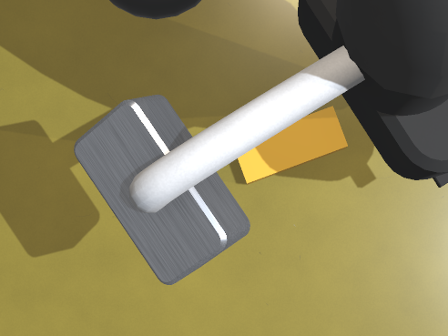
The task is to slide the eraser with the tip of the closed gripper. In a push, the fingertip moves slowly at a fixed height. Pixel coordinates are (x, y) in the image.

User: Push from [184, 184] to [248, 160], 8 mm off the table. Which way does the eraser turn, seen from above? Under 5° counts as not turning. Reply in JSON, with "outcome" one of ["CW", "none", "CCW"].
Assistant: {"outcome": "none"}
